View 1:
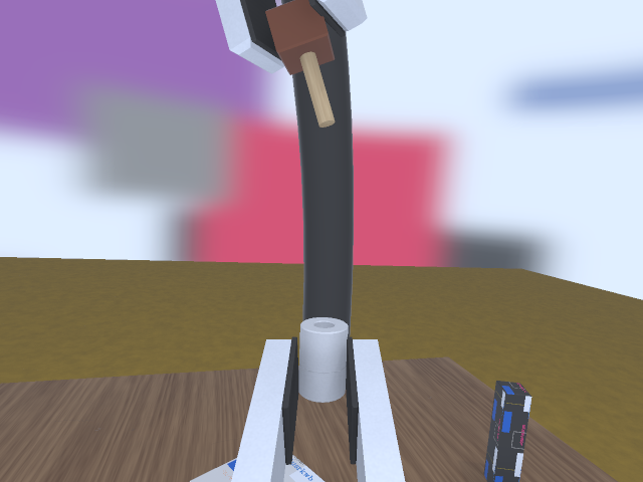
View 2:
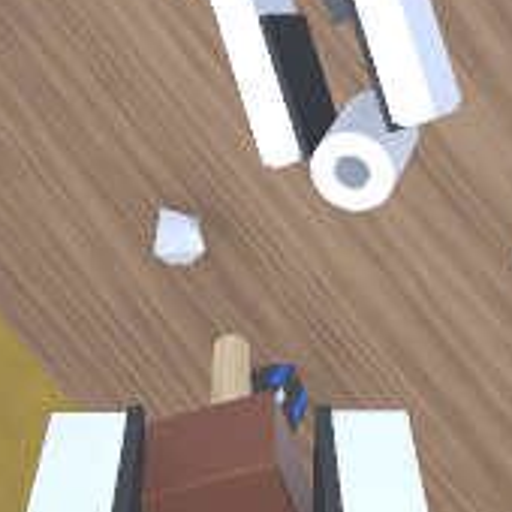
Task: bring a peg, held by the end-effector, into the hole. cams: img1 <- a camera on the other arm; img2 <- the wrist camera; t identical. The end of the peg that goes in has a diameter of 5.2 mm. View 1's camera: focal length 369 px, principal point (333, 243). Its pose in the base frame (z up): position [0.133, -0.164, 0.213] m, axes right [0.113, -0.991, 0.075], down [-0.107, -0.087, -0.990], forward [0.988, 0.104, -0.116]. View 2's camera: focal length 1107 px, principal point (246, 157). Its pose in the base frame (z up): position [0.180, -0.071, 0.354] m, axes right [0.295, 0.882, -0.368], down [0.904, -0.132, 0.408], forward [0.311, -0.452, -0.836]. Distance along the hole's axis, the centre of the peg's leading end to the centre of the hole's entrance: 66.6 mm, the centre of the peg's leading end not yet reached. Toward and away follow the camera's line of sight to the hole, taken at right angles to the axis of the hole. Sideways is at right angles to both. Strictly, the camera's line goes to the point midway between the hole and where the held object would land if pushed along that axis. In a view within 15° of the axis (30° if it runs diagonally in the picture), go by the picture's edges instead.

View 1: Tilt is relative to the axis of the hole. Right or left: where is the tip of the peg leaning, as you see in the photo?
right
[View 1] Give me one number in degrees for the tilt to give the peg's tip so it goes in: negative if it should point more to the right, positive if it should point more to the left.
+18°
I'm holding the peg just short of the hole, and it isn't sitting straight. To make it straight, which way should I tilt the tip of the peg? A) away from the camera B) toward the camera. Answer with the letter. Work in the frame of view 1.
A
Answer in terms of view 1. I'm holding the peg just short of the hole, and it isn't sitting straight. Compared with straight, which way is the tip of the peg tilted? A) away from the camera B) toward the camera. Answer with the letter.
B
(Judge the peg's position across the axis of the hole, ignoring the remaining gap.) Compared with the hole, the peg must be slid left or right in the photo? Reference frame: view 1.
Right
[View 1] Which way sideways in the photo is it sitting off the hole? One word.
left
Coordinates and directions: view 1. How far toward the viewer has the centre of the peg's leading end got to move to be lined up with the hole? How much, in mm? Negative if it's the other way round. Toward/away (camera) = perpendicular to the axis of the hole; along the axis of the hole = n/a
-3.1
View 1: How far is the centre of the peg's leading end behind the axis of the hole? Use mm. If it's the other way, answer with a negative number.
-3.1
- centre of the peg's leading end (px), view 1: (327, 123)
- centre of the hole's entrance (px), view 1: (324, 324)
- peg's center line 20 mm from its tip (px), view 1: (309, 63)
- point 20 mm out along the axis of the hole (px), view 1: (326, 267)
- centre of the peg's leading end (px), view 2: (232, 350)
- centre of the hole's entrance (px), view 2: (351, 173)
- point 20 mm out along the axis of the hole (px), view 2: (322, 220)
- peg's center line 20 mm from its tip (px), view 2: (230, 443)
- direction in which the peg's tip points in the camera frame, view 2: [0.00, -0.41, 0.91]
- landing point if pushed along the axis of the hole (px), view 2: (352, 156)
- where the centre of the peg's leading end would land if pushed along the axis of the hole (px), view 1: (319, 327)
